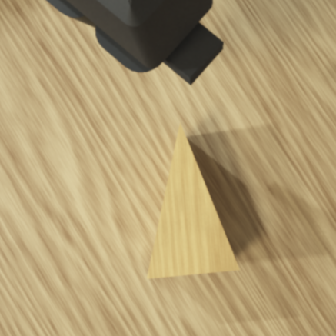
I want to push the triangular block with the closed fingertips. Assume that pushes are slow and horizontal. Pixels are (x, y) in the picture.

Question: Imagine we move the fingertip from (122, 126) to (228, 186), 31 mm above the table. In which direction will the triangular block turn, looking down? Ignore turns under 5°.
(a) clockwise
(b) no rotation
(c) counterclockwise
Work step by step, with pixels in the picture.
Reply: In the picture, it goes mostly right.
The center of mass is at (190, 220).
The push's line passes above the center of mass.
Pushing right, above the center of mass, turns it clockwise.
Answer: a
